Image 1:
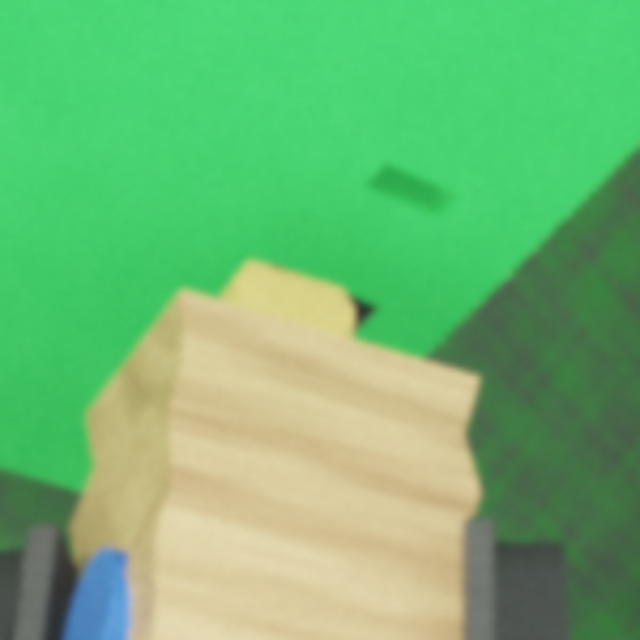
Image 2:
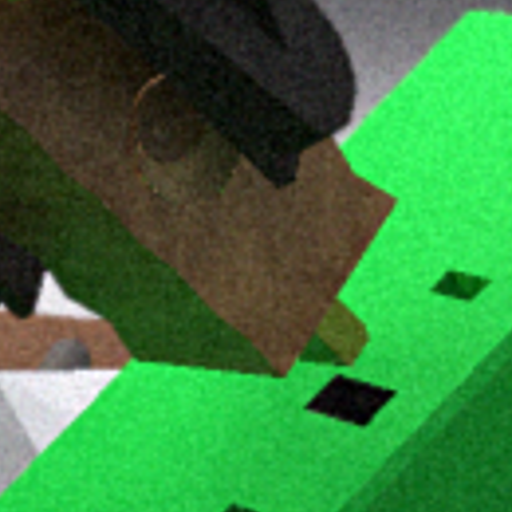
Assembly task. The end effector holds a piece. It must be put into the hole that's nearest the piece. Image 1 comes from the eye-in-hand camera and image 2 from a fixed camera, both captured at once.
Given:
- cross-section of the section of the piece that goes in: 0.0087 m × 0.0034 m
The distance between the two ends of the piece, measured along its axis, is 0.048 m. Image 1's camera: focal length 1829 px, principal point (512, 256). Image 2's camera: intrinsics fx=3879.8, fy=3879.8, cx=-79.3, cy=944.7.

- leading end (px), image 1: (287, 285)
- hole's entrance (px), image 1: (311, 302)
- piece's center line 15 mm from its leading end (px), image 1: (275, 472)
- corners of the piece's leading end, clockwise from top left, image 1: (249, 260), (342, 289), (325, 308), (233, 280)
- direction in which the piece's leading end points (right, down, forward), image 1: [-0.02, -0.81, 0.58]
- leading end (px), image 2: (334, 350)
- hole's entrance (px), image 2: (349, 400)
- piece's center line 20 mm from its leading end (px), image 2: (175, 198)
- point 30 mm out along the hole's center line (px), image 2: (143, 122)
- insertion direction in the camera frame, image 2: [0.58, 0.64, 0.51]
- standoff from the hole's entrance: 2.2 mm
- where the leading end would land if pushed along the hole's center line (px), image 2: (348, 369)
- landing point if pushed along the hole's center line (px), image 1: (287, 262)
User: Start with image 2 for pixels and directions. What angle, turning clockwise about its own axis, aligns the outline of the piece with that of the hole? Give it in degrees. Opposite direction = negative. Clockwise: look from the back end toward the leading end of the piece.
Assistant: 6
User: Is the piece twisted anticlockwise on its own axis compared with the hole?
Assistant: yes
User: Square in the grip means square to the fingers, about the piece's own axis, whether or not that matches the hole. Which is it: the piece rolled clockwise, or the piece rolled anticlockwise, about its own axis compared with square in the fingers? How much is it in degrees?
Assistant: clockwise, 31°
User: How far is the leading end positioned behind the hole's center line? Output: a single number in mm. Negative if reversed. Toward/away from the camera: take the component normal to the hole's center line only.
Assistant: 4.4
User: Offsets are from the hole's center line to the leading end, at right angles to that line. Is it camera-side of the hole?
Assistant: No.
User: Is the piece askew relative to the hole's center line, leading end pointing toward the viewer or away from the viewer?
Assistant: away
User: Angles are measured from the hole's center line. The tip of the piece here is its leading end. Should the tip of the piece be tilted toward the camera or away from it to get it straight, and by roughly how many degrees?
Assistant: Toward the camera, 3°
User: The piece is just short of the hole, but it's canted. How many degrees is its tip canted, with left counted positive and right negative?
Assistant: -8°
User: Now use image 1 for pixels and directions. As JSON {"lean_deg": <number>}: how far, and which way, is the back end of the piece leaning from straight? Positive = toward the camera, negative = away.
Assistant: {"lean_deg": -8}
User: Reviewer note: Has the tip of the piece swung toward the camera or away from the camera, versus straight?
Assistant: The tip has swung 8° toward the camera.
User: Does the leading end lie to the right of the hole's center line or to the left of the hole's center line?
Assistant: left
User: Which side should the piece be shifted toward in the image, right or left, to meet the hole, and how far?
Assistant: Right, 1.6 mm
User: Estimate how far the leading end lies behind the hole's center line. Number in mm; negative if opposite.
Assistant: -4.3
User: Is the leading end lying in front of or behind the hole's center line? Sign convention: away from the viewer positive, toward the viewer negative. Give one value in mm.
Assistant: -4.3
